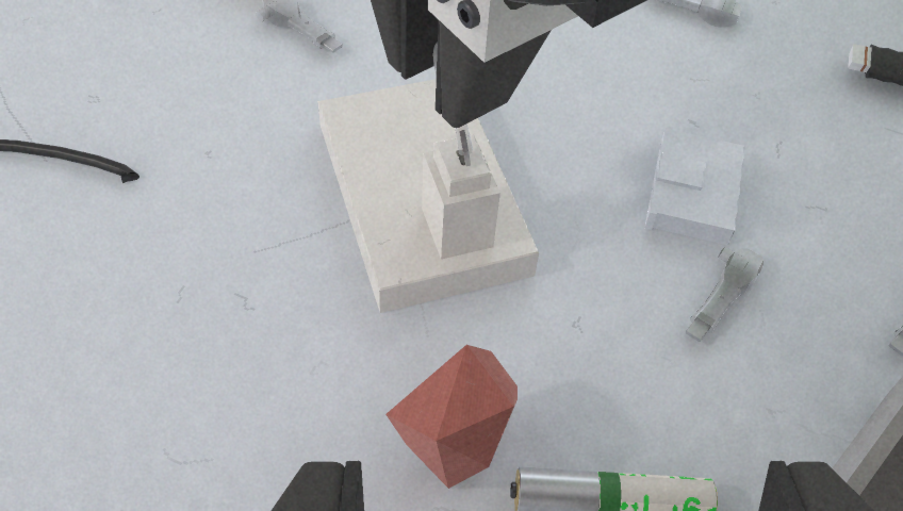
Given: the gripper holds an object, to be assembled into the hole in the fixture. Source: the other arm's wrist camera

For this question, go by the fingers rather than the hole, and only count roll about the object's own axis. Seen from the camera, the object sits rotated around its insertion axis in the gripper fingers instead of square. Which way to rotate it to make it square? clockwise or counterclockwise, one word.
counterclockwise
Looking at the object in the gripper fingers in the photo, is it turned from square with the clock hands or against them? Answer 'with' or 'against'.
with
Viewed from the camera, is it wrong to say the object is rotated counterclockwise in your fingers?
Yes
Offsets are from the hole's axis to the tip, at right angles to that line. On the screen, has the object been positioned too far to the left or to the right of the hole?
It has been positioned too far to the right.
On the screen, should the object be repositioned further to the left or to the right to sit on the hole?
It should be repositioned further to the left.
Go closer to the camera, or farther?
Farther.
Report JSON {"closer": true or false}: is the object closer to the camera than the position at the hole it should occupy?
{"closer": true}
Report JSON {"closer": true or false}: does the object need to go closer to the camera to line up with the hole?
{"closer": false}
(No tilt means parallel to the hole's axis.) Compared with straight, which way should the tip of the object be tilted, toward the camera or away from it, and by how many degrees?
Away from the camera, 6°
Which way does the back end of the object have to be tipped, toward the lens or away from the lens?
Toward the lens
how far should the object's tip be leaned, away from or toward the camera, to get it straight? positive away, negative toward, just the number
+6°
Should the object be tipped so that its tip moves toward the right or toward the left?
Its tip should move toward the left.
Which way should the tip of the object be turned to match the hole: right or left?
Left
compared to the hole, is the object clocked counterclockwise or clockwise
clockwise
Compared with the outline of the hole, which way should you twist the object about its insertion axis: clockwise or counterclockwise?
Twist it counterclockwise.
